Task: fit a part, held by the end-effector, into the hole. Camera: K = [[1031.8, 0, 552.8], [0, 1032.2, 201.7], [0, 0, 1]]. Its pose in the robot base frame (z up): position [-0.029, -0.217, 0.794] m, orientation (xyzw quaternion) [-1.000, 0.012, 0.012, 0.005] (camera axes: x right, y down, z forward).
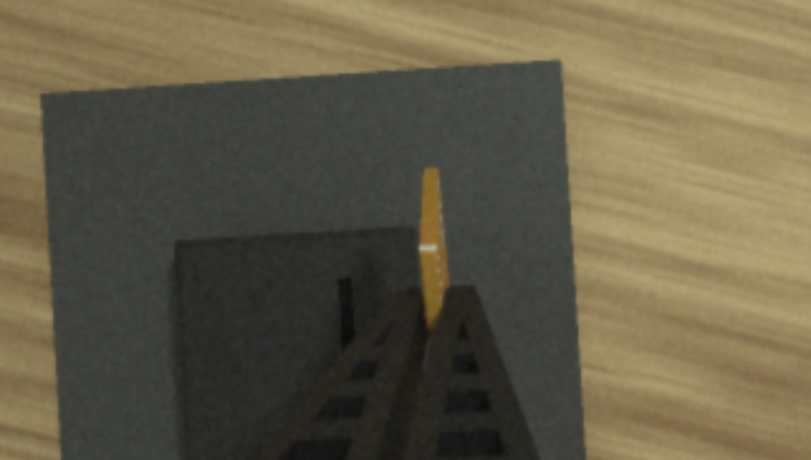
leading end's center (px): (438, 240)
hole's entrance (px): (348, 344)
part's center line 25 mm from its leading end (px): (437, 313)
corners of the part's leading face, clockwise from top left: (424, 168), (438, 167), (451, 308), (438, 310)
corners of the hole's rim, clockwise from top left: (337, 279), (350, 278), (358, 409), (345, 410)
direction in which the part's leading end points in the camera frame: [-0.10, -0.36, 0.93]
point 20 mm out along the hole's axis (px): (321, 360)
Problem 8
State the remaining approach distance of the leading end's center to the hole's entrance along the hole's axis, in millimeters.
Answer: Hard to tell when looking along the axis: roughly 12 to 33 mm. A side view would help.
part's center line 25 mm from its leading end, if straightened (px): (412, 245)
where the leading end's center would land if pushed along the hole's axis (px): (460, 235)
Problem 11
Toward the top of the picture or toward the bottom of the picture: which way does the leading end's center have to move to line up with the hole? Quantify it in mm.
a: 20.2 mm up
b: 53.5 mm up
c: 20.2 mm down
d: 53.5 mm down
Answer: c
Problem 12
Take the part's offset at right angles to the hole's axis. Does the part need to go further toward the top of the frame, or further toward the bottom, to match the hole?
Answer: Further toward the bottom
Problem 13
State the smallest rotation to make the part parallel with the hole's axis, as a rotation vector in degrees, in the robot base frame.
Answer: [-22, -7, 0]
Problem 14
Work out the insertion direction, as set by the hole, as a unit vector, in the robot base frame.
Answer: [0.00, 0.00, -1.00]
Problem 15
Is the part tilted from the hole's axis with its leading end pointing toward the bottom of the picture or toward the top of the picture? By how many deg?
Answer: up, 21.4°
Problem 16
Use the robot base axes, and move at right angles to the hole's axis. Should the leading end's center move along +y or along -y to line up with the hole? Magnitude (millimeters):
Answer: -y, 19.7 mm
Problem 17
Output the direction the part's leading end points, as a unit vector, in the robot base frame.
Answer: [-0.11, 0.37, -0.92]
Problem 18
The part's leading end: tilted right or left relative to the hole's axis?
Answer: left
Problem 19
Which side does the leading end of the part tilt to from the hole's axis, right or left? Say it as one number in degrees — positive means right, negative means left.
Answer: -6.9
